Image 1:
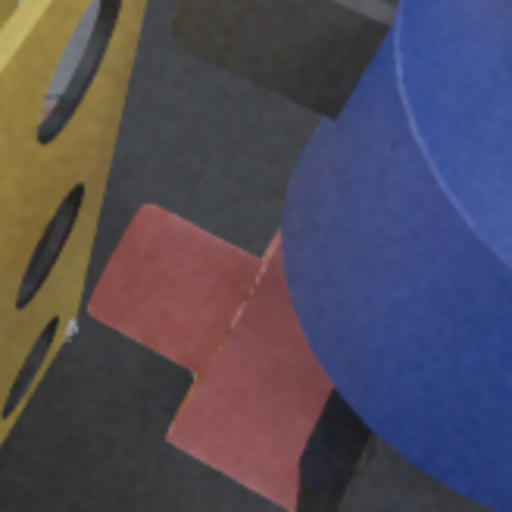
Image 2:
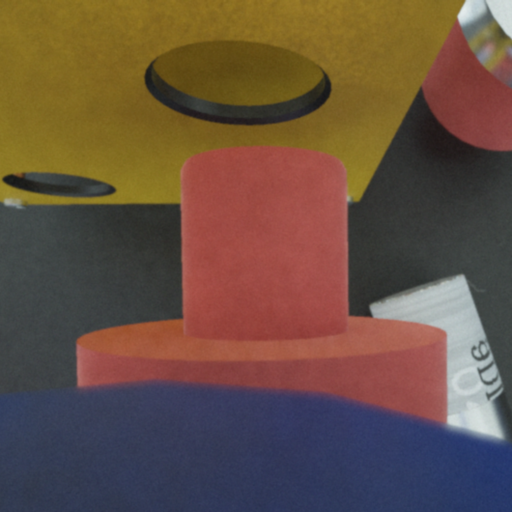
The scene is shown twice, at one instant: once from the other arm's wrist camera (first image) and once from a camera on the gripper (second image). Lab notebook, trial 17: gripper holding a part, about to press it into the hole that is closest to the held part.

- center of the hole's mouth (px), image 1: [50, 247]
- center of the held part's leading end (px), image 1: [116, 257]
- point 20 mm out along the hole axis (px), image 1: [139, 292]
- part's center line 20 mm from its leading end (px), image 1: [207, 305]
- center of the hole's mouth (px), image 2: [240, 91]
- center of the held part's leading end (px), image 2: [264, 167]
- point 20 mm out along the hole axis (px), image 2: [240, 216]
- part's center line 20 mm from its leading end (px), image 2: [266, 295]
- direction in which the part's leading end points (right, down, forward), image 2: [-0.01, -1.00, -0.03]
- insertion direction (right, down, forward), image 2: [-0.01, -1.00, 0.03]
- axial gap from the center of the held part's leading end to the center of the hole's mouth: 12.6 mm
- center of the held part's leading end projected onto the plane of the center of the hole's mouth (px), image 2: [264, 87]
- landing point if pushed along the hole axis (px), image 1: [60, 229]
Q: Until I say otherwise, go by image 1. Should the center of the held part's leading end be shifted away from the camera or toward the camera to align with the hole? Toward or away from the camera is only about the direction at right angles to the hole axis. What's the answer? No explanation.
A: toward
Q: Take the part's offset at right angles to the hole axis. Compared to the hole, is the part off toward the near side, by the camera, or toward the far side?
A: Toward the far side, 0.8 mm.
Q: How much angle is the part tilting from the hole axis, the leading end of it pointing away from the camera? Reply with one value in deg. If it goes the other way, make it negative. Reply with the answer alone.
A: -3.0
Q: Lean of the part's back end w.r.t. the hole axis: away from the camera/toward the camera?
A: away
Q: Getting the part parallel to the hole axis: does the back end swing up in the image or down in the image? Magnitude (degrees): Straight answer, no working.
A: 1.4 degrees up
